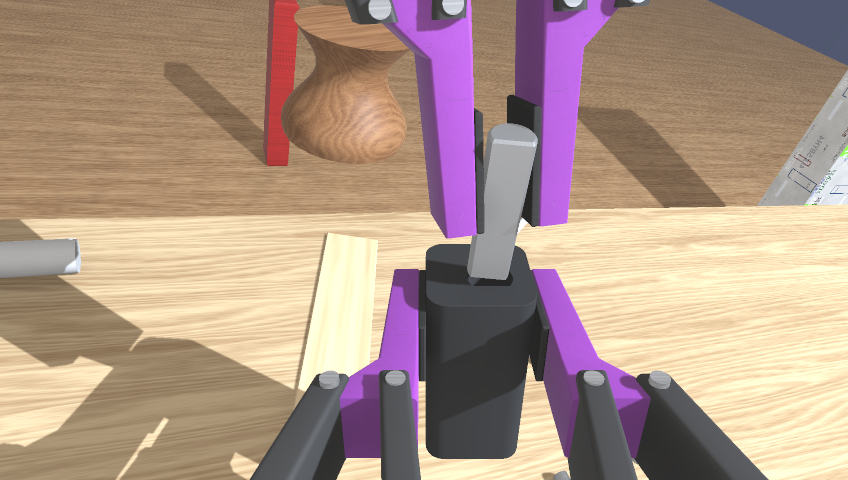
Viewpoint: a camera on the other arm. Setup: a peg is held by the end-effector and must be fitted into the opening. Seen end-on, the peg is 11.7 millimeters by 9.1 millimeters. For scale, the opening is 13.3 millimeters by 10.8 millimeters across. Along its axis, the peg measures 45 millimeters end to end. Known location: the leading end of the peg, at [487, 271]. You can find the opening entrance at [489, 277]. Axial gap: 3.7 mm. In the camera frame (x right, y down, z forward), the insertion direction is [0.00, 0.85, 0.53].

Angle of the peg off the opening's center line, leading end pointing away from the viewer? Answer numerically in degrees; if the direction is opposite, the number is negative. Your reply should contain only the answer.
8.9
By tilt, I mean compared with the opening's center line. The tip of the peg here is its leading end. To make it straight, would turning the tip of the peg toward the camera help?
Yes
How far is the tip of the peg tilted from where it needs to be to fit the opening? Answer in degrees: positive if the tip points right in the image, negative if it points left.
-4.6°
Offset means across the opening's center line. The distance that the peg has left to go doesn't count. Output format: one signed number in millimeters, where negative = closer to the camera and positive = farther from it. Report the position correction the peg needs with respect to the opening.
2.6
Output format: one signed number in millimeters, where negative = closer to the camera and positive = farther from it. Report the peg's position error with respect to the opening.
-2.6
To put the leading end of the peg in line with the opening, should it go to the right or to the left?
Right
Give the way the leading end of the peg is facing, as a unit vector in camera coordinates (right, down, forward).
[-0.06, 0.75, 0.66]
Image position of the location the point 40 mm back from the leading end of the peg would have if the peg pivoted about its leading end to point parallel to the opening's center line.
[497, 138]
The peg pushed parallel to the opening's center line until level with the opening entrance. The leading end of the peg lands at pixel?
[486, 282]
